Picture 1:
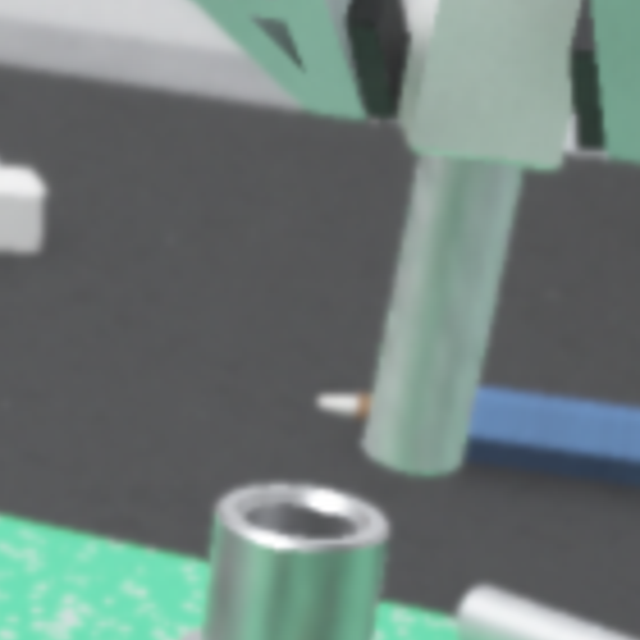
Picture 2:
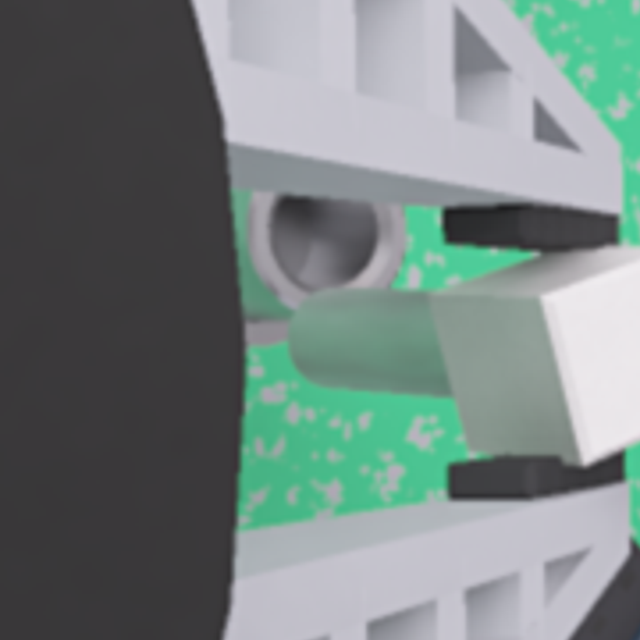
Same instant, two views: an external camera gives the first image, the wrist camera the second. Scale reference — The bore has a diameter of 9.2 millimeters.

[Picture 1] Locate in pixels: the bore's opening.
[303, 514]
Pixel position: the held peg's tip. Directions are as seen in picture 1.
[411, 458]
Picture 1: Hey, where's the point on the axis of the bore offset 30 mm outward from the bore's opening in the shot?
[353, 143]
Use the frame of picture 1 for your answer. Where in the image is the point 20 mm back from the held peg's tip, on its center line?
[462, 204]
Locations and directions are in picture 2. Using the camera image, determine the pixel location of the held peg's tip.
[331, 337]
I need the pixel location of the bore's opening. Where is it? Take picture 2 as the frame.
[331, 230]
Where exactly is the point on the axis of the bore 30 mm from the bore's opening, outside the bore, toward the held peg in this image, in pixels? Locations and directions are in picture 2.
[545, 206]
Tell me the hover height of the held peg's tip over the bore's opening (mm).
7.8
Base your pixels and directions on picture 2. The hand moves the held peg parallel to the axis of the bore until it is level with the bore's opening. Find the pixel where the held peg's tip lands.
[281, 340]
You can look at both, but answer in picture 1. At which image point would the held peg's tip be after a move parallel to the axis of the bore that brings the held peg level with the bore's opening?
[396, 552]
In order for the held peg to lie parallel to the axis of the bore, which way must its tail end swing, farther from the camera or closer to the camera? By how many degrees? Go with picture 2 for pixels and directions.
0°
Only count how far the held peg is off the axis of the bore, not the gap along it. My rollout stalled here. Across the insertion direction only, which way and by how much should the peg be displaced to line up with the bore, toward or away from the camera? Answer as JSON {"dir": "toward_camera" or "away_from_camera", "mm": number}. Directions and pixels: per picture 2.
{"dir": "away_from_camera", "mm": 5.0}
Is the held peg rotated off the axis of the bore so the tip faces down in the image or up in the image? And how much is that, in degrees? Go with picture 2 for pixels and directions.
3° up
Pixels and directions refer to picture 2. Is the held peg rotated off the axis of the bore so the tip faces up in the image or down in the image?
Up
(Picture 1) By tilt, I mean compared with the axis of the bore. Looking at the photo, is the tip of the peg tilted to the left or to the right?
To the left.
